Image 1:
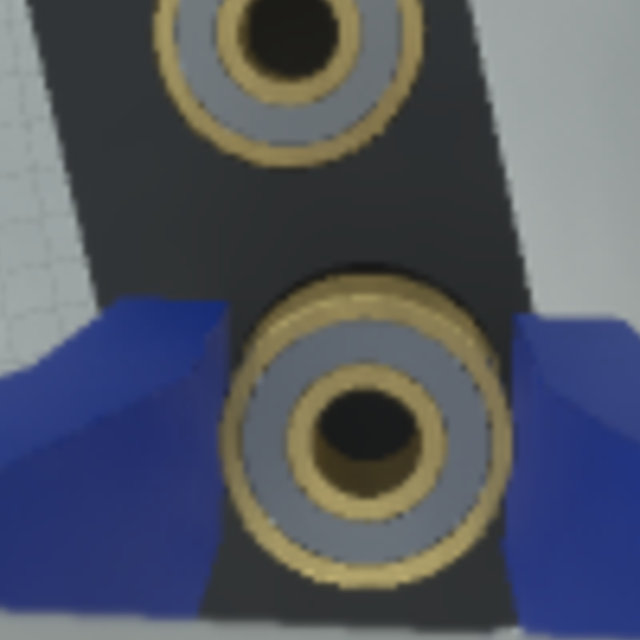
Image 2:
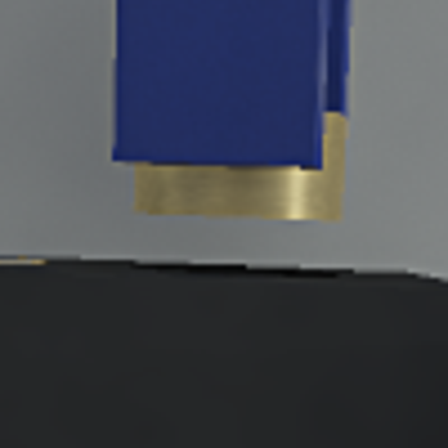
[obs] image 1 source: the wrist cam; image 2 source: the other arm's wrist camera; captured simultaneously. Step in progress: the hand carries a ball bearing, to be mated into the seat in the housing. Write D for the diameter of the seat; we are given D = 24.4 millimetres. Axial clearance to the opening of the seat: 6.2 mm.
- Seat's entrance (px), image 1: (367, 396)
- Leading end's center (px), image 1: (367, 410)
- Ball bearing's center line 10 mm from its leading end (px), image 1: (366, 437)
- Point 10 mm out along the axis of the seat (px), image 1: (366, 420)
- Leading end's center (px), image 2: (236, 217)
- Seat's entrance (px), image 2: (234, 270)
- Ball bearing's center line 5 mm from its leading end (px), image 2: (238, 174)
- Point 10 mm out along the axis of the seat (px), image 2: (238, 184)
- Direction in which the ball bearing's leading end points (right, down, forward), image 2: [-0.04, 1.00, 0.01]
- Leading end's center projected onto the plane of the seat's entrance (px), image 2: (234, 270)
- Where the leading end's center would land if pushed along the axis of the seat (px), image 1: (368, 395)
